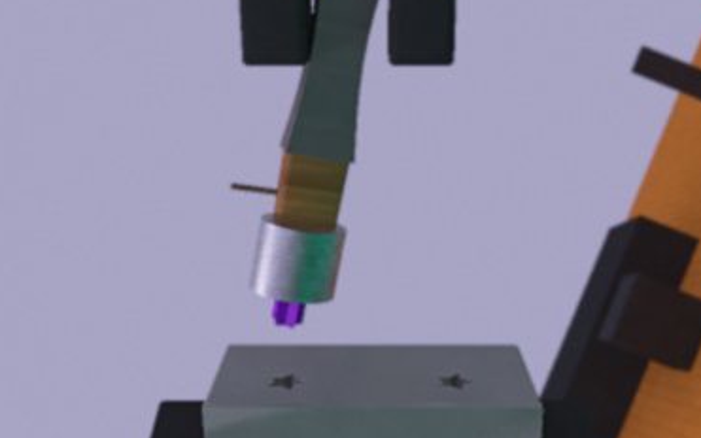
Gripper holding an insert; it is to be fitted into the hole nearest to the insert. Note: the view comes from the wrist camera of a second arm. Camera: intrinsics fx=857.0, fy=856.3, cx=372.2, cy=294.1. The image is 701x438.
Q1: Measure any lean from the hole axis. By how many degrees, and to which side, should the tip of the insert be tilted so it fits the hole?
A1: 12° to the right
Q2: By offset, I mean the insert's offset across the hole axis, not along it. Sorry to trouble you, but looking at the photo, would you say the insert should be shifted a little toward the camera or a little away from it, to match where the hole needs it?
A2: toward
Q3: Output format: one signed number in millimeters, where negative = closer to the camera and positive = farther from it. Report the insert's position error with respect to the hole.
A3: 4.0
